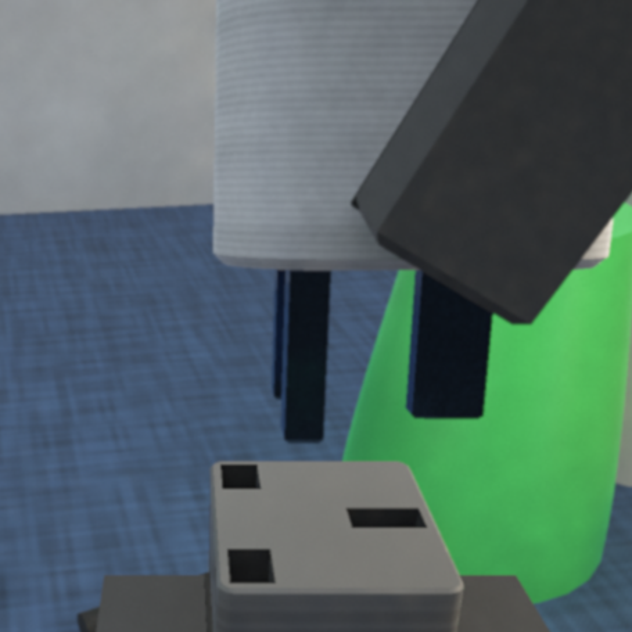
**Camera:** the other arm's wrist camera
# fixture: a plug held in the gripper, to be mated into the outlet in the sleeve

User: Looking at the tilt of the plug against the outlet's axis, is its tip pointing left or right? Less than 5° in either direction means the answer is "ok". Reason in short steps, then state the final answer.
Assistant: Tip at (377, 415)
30 mm back along its center line: (394, 137)
If it were straight, that would be at (405, 139)
The difference has a component of 10.0 px left
At about 9.9 px/mm, that's 10.0 / 9.9 = 1.0 mm
Its back end leans asin(1.0 / 30) = 2° that way, so its tip points right
Final answer: ok

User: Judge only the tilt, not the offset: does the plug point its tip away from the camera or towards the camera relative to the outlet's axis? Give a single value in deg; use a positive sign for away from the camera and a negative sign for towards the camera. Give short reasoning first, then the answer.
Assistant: If it were straight, the plug would be seen about 67° from end-on
It's seen about 78° from end-on
Its back end leans 78 - 67 = 11° away from the camera, so its tip points towards the camera
Final answer: -11

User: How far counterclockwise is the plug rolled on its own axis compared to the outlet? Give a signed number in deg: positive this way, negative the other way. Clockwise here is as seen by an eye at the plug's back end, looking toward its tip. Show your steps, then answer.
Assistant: Across its tip, its midline runs from (276, 414) to (478, 416)
Matched to the outlet, that would run from (277, 415) to (477, 415)
So it's rolled about 2° clockwise
Final answer: -2

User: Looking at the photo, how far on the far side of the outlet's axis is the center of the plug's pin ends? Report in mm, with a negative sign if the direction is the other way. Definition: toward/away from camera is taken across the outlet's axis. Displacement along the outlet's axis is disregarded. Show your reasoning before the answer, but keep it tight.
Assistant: Tip at (377, 415), outlet at (323, 517)
Gap along the axis ≈ 13.2 mm
Pushed straight in, it lands at (367, 516)
Its miss has a component of 5.0 px away from the camera
Scale that way ≈ 3.96 px/mm
Offset = 5.0 / 3.96 = 1.3 mm
Final answer: 1.3
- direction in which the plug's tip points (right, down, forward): [0.00, 0.96, 0.30]
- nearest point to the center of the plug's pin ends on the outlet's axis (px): (331, 416)
